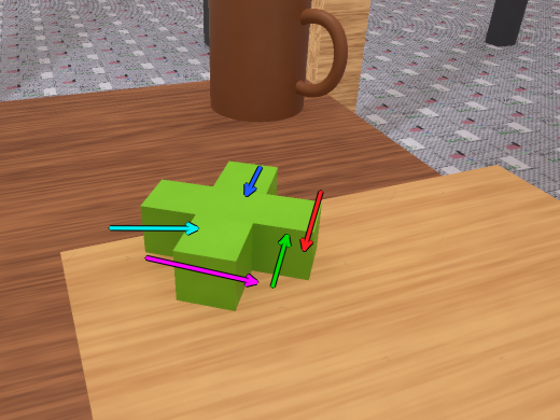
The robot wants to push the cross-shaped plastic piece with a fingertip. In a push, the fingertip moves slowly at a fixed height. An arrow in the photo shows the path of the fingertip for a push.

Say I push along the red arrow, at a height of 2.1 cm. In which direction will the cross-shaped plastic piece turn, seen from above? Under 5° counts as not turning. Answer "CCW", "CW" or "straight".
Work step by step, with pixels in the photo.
The push goes from [320, 192] to [304, 249].
In the photo, it goes mostly down.
The center of mass is at [231, 227]. Projected to the push's height, it's at [232, 214].
The push's line passes right of the center of mass.
Pushing down, right of the center of mass, turns it clockwise.
Answer: CW
